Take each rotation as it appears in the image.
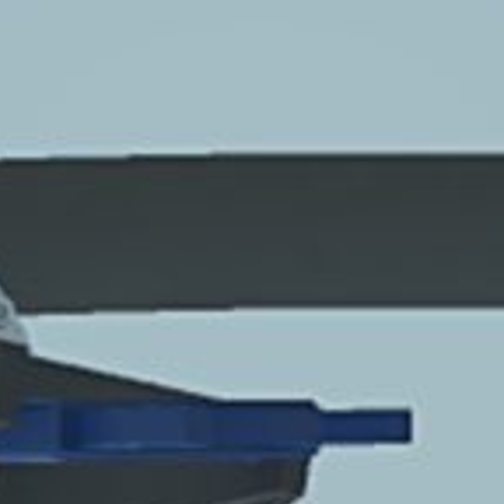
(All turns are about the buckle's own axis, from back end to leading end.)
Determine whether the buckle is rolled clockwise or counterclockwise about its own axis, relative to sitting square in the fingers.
counterclockwise
